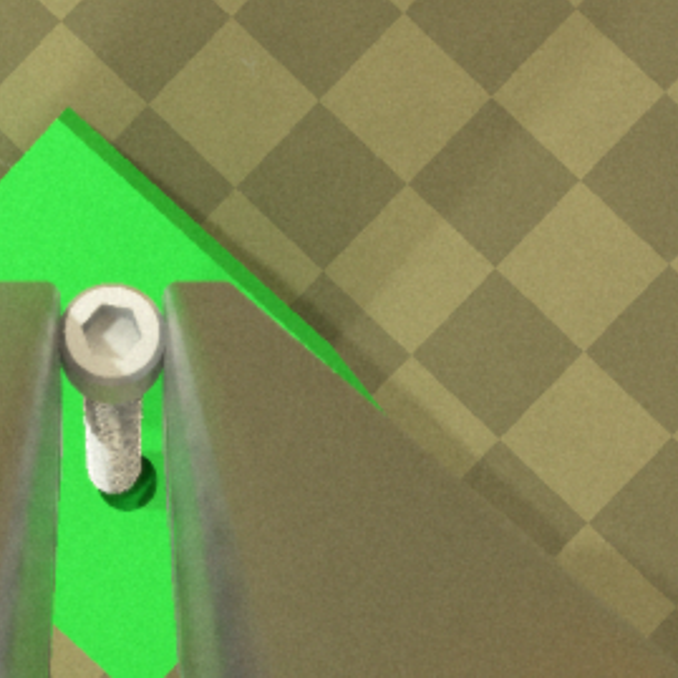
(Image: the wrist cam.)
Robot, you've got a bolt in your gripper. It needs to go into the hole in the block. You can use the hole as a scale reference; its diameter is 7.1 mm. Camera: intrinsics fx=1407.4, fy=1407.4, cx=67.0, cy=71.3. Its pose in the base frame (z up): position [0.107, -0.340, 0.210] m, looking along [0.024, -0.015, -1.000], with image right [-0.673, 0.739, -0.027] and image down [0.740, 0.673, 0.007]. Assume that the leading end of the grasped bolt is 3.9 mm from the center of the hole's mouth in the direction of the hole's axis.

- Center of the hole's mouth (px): (127, 481)
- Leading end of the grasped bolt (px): (113, 468)
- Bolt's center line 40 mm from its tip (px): (112, 351)
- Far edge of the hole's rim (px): (128, 511)
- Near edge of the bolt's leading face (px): (112, 443)
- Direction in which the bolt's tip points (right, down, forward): [0.03, 0.50, 0.86]
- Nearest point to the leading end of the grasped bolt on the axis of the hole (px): (127, 491)
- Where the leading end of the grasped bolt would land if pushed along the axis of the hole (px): (113, 458)
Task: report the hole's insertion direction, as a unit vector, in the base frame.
[0.00, 0.00, -1.00]
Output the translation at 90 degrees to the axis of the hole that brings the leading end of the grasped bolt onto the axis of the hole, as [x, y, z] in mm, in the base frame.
[0.9, 2.9, 0.0]
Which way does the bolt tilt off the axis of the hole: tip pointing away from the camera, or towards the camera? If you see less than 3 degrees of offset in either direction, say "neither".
Away
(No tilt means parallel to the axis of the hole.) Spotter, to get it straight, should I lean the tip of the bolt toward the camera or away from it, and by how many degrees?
Toward the camera, 30.6°
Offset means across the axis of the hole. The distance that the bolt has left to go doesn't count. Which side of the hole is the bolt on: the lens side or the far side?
the lens side
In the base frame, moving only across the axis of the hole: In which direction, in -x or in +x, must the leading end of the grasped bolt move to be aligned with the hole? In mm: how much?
+x, 0.9 mm
